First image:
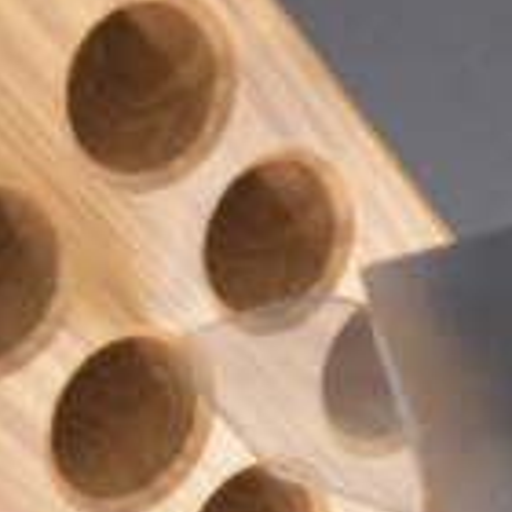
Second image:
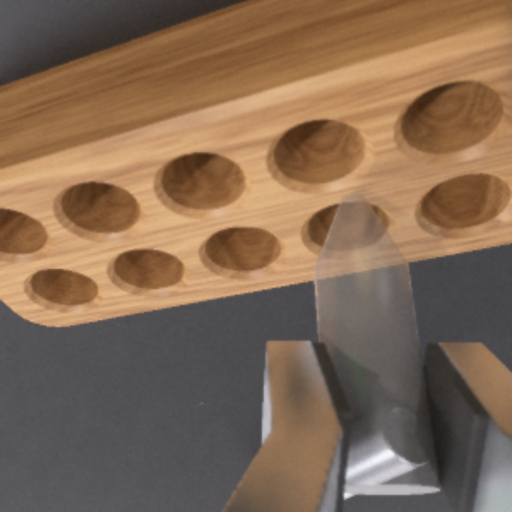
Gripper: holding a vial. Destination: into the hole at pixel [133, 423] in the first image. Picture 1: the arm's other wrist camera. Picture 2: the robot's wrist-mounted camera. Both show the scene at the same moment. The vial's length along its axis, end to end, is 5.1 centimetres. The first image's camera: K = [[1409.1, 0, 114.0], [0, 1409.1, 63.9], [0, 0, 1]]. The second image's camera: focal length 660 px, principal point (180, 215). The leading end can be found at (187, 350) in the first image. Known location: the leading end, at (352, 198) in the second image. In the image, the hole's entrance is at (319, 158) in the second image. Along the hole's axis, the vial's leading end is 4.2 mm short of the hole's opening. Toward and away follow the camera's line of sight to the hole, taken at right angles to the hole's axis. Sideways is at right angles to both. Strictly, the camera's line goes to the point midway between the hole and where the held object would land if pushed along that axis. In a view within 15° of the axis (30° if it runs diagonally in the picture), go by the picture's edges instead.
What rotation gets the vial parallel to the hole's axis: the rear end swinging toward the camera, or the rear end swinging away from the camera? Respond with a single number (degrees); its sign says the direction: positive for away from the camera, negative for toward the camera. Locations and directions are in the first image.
-5

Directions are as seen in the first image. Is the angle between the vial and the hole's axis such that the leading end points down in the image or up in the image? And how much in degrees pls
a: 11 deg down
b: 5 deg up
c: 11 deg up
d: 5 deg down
a

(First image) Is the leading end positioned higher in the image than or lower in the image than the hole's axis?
Higher
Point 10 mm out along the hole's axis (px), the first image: (189, 464)
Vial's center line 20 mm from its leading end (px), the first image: (351, 397)
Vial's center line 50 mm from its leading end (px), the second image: (382, 479)
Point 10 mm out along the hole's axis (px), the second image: (324, 198)
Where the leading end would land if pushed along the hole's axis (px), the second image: (350, 181)
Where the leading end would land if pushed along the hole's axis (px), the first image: (164, 336)
